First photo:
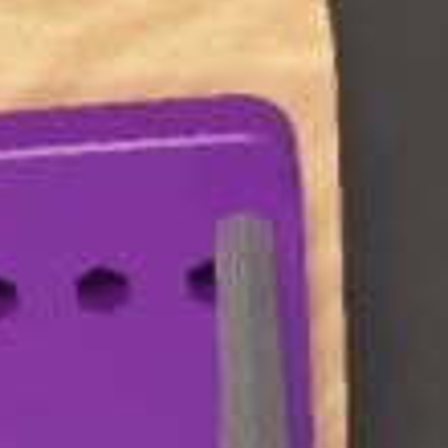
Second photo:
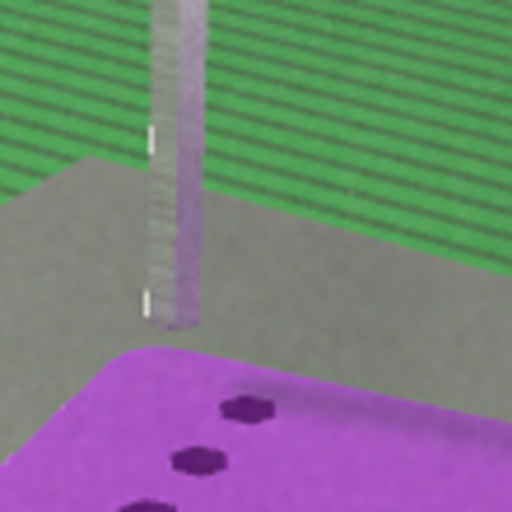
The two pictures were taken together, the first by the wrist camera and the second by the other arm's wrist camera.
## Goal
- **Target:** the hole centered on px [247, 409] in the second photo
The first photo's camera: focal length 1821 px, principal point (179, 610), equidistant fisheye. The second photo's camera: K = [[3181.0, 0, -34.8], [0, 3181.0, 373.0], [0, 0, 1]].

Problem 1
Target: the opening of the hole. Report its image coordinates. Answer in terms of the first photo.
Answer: (215, 283)
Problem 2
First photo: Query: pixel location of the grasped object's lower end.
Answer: (243, 234)
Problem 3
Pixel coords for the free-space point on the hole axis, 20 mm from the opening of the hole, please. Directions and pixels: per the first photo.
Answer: (218, 388)
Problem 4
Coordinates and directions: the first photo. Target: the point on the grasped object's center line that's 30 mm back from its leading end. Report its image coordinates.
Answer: (251, 404)
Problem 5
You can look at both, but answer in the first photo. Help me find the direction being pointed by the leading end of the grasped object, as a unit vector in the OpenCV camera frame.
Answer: [0.00, -0.69, 0.72]
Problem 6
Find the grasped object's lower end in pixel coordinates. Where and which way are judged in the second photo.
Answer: (173, 319)
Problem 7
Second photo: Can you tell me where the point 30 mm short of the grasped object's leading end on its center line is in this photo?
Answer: (178, 67)
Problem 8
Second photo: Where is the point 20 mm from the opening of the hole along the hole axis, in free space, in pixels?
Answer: (252, 244)
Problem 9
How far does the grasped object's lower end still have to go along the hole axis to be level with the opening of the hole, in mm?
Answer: 7.1 mm
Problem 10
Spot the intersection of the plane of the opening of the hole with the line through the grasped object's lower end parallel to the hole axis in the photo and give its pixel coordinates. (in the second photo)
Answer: (172, 375)
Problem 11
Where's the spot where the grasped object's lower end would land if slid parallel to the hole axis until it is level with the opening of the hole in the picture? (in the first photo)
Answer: (241, 200)
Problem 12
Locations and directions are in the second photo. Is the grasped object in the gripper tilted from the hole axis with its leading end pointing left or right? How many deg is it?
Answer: 0 deg
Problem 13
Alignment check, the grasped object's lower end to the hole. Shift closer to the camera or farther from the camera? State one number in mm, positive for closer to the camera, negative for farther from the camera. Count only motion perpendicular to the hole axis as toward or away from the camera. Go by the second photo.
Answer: 7.6
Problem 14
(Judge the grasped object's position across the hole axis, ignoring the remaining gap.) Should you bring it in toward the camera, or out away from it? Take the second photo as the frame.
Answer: In toward the camera
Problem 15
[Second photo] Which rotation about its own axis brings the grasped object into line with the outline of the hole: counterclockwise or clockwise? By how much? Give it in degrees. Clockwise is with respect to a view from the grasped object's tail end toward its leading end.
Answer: Counterclockwise, 5 deg
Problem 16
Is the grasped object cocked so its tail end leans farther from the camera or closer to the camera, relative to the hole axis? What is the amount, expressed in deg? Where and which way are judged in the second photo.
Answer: 0 deg
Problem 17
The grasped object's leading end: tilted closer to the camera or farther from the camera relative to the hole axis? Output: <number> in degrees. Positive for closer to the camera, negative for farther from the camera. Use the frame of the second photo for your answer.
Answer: 0
